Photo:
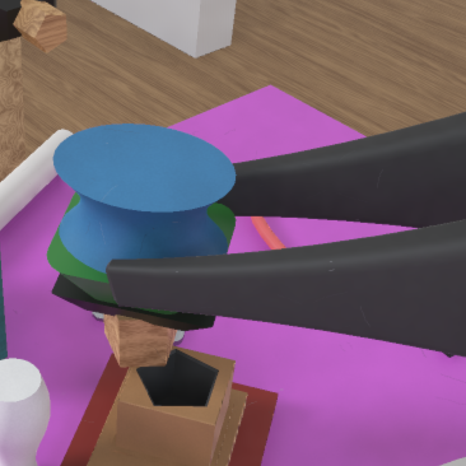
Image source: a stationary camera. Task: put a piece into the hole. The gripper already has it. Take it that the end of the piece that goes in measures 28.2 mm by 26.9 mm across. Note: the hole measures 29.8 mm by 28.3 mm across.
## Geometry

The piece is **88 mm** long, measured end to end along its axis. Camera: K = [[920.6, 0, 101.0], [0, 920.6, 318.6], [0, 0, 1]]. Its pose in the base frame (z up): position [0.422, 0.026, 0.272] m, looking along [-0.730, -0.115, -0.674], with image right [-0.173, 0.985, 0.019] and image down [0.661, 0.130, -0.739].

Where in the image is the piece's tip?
(141,342)
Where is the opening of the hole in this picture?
(178,379)
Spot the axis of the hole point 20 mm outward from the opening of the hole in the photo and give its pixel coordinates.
(182,341)
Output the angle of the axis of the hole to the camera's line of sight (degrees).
44°
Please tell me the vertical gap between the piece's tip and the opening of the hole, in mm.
5 mm
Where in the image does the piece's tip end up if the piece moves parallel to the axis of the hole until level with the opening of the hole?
(140,352)
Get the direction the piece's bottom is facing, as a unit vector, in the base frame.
[-0.14, 0.02, -0.99]
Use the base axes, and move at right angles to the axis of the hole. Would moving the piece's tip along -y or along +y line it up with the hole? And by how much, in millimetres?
+y, 16 mm
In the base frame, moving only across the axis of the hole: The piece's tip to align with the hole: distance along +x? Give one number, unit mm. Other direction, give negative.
+12
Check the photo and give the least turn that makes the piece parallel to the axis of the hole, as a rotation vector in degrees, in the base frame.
[-1, -8, 0]
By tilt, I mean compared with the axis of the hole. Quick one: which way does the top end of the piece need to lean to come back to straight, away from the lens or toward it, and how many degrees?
Away from the lens, 8°
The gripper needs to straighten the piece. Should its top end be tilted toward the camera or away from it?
away
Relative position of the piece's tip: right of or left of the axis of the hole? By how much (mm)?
Left, 15 mm
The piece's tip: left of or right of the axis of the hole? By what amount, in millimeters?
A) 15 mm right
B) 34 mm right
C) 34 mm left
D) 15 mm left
D
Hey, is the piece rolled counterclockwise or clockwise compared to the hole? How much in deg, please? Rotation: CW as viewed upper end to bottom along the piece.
Counterclockwise, 1°
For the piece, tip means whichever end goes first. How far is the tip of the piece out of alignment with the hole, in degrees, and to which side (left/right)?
2 degrees, right
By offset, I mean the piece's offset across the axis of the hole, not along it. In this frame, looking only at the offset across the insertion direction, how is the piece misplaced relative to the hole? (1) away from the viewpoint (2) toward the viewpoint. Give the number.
1
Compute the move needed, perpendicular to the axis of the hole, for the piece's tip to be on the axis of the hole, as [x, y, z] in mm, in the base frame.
[11.8, 16.0, 0.0]
